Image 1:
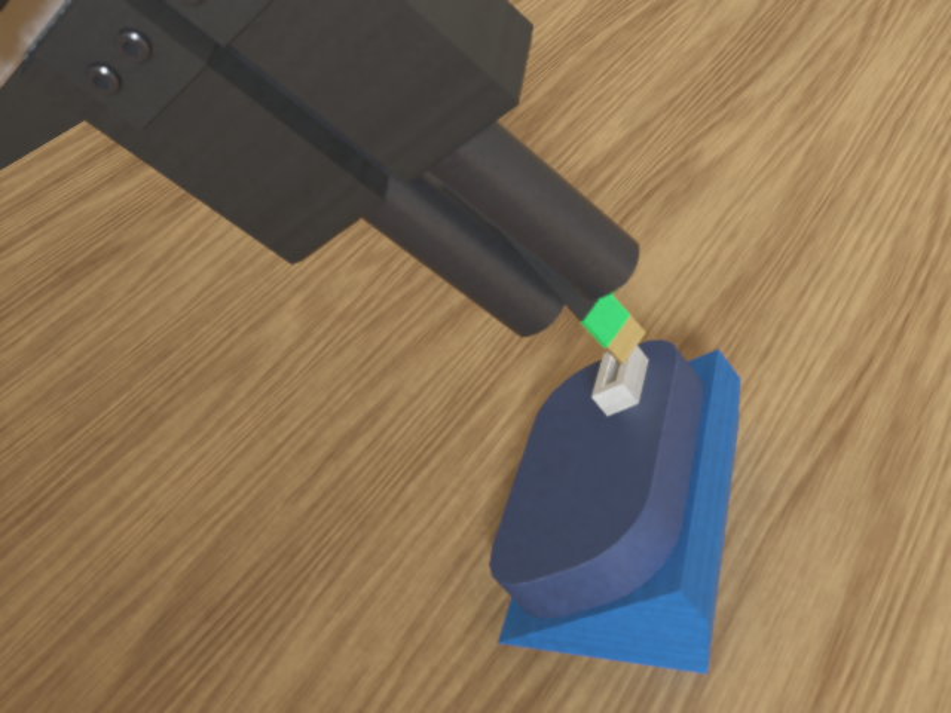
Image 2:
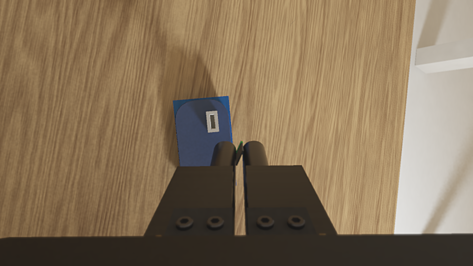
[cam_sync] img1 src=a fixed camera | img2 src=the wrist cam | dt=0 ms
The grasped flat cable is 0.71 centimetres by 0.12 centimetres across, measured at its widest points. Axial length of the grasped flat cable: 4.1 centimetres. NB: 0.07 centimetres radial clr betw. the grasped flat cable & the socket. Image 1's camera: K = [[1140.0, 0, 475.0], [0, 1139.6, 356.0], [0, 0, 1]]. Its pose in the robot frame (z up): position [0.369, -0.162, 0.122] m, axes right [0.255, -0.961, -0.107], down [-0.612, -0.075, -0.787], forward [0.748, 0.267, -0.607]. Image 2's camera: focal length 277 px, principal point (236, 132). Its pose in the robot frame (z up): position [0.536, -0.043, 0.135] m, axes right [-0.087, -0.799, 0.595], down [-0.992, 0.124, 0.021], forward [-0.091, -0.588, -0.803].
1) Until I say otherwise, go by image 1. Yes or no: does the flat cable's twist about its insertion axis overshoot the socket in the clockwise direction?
Yes

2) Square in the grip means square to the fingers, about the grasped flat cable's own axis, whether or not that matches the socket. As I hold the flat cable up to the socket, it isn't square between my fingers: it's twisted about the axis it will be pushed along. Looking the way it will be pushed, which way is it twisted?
Clockwise

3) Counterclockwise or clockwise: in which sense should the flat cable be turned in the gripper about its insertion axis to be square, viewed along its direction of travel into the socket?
Counterclockwise

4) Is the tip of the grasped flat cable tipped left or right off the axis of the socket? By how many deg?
right, 4°

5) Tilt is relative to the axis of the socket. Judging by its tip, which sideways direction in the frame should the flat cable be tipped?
Left

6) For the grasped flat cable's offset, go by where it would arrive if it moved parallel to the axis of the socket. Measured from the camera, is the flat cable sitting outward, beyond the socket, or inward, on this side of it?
Inward

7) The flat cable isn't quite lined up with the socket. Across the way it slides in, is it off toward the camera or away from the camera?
toward
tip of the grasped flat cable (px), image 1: (632, 348)
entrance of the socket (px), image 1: (612, 368)
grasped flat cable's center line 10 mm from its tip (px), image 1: (593, 305)
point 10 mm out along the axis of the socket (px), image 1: (581, 329)
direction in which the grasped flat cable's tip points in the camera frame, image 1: [0.66, 0.68, 0.32]
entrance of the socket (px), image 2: (212, 121)
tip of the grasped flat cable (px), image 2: (239, 146)
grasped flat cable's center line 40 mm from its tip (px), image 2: (239, 157)
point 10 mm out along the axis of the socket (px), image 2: (212, 122)
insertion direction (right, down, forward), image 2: [-0.07, -0.08, 0.99]
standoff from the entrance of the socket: 11 mm
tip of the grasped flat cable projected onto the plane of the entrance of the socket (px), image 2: (237, 143)
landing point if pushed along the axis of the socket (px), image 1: (668, 393)

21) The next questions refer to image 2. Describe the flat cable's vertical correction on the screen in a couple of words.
Move it up
